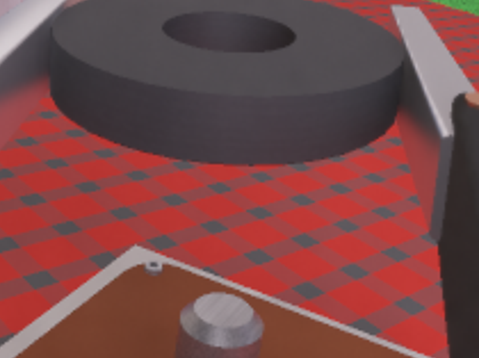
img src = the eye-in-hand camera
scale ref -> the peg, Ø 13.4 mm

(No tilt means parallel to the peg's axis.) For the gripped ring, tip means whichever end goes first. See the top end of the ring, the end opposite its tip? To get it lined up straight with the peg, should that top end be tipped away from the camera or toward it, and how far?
Away from the camera, 3 degrees.
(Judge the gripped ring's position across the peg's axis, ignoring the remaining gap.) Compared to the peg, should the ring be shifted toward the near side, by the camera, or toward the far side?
Toward the near side, 4.7 mm.
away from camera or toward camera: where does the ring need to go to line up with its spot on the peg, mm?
toward camera, 4.7 mm
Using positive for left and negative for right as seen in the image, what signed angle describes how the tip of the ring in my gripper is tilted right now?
-3°
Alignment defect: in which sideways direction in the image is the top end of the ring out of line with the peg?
Left
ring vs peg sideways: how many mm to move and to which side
4.9 mm, right
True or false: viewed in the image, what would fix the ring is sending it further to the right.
True
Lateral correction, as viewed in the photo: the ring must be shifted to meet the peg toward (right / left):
Right
